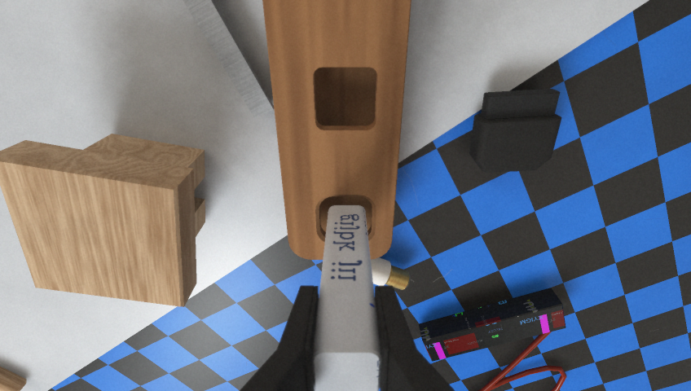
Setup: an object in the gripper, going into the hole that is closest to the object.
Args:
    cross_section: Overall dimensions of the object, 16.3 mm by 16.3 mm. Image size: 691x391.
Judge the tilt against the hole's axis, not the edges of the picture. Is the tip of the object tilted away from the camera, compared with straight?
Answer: Yes
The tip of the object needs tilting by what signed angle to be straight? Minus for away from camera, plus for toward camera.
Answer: +5°
